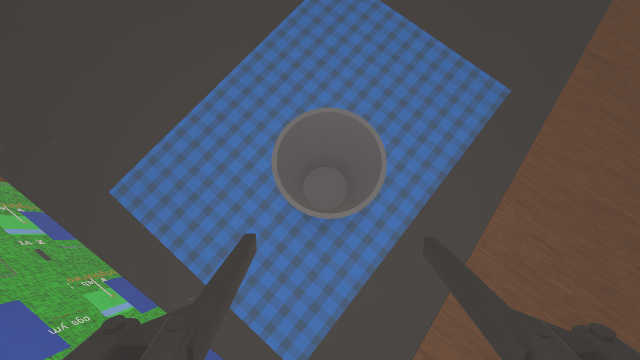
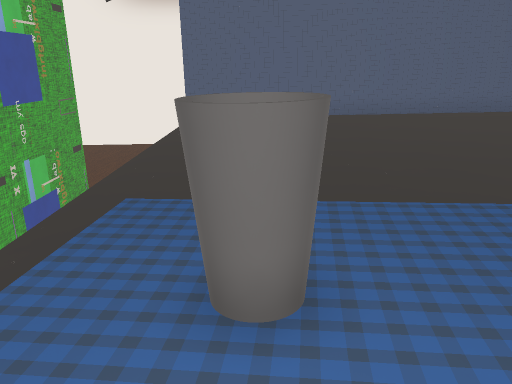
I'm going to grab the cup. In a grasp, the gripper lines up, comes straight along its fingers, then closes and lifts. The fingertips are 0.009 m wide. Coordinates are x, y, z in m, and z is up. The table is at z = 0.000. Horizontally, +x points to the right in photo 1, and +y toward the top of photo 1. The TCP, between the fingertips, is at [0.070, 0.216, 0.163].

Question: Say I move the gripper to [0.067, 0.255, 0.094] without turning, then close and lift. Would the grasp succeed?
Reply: Yes

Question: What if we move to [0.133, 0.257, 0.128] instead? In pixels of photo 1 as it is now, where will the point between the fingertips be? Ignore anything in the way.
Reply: [435, 174]

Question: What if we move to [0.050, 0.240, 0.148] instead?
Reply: [300, 196]

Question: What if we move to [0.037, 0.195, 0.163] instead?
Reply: [267, 294]
